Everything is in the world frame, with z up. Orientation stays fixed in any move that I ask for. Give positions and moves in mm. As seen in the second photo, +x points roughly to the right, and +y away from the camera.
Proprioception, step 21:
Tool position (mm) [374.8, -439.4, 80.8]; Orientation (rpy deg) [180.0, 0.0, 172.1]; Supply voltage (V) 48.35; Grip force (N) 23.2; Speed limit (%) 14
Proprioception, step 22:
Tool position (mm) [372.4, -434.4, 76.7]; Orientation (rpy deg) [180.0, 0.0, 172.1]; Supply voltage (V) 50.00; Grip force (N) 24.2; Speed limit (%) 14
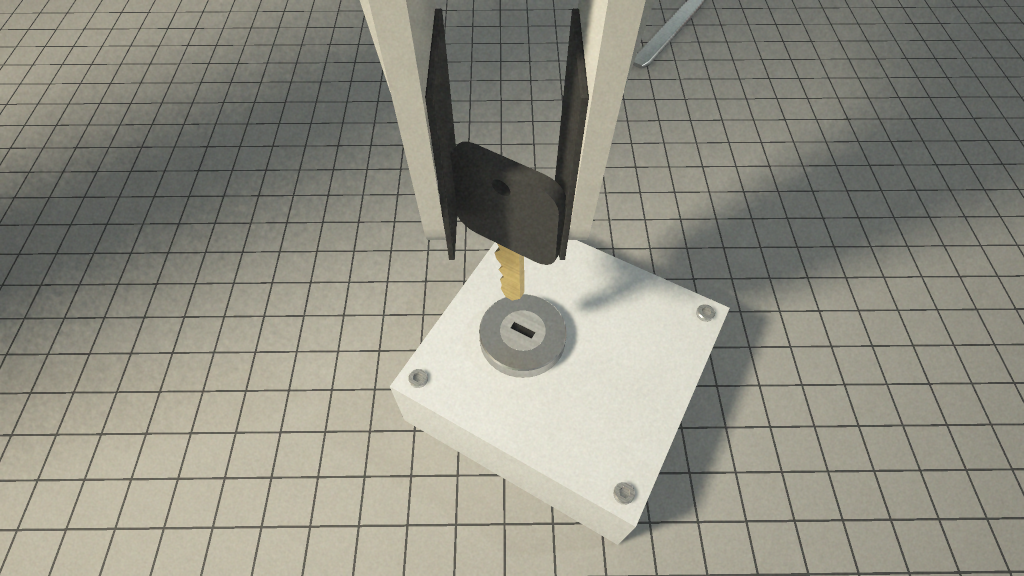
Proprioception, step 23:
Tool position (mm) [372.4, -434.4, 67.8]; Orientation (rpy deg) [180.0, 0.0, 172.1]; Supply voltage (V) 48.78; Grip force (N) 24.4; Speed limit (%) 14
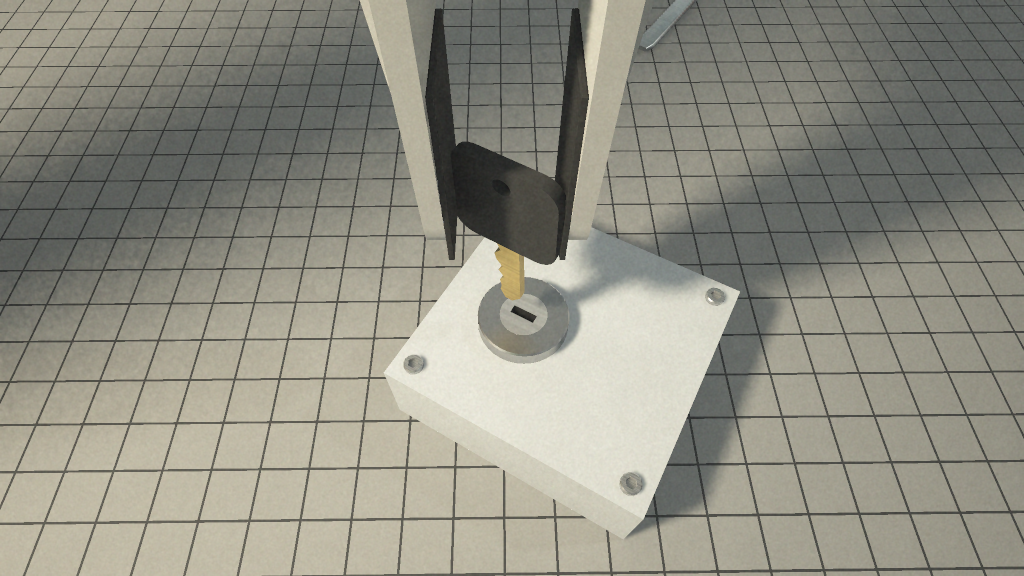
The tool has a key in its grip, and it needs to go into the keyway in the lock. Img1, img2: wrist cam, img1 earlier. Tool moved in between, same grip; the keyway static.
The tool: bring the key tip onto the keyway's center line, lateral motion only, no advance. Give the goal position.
[375.7, -434.5, 67.8]

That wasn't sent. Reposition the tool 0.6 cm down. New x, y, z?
[372.4, -434.4, 61.8]
